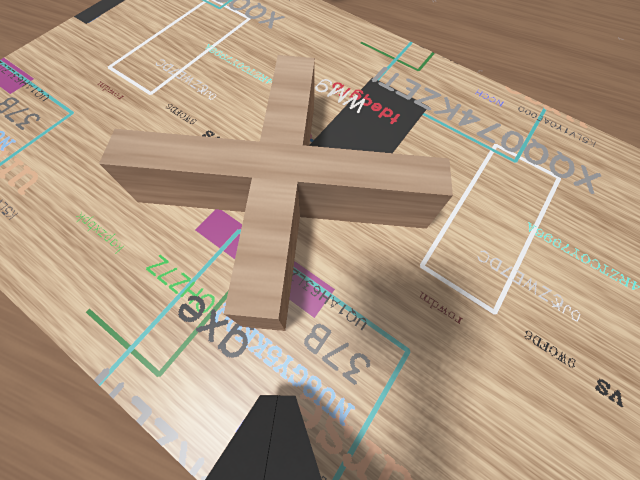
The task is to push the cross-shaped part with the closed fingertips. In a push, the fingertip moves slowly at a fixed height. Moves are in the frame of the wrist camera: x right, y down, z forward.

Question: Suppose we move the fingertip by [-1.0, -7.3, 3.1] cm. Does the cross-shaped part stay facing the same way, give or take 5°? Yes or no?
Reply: No
